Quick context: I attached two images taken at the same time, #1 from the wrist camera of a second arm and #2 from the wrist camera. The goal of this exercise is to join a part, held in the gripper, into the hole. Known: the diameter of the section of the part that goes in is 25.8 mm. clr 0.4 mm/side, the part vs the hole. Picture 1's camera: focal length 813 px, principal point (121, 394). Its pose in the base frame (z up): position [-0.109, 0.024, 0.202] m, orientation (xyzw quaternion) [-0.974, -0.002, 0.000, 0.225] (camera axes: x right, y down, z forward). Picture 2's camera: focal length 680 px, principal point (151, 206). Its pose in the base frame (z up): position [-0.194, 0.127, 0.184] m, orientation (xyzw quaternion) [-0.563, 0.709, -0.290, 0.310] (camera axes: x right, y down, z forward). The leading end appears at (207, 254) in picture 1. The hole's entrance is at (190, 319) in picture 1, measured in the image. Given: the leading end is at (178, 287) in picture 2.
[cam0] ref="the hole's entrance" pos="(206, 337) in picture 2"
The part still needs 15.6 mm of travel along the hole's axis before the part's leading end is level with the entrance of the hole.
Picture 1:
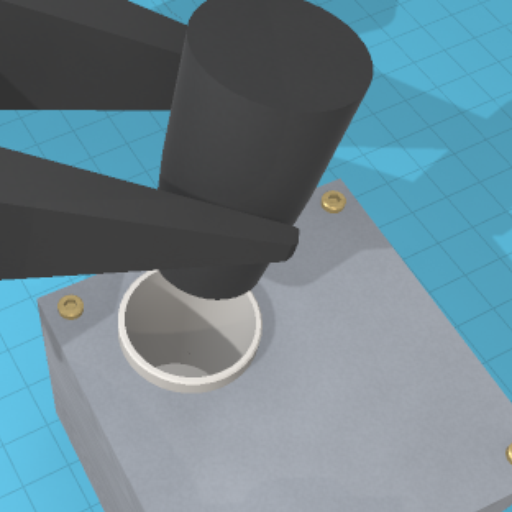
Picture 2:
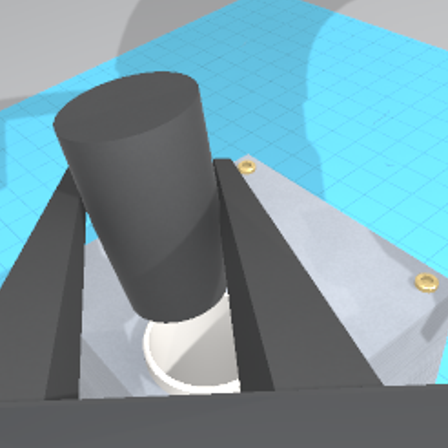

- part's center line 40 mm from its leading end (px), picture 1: (272, 71)
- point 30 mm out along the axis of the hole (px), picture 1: (203, 226)
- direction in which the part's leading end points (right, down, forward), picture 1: [-0.15, 0.53, 0.84]
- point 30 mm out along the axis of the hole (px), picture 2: (197, 241)
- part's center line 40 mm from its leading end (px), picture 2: (130, 123)
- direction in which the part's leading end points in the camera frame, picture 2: [0.24, 0.82, 0.52]
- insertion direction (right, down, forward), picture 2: [0.11, 0.76, 0.64]
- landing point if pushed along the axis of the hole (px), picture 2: (184, 334)
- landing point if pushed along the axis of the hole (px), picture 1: (200, 299)
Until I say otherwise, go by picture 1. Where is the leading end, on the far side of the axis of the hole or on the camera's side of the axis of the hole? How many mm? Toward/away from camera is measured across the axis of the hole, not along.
far side, 5.0 mm
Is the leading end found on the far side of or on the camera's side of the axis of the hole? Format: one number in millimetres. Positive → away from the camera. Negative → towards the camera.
5.0
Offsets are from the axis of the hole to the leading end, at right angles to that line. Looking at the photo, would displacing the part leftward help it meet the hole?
Yes
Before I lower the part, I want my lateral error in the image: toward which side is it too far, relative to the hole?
The right.
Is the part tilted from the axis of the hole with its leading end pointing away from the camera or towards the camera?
towards
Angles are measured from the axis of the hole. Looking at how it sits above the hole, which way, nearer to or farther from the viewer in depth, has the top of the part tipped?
Away from the viewer
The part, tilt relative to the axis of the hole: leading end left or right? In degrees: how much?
left, 7 deg
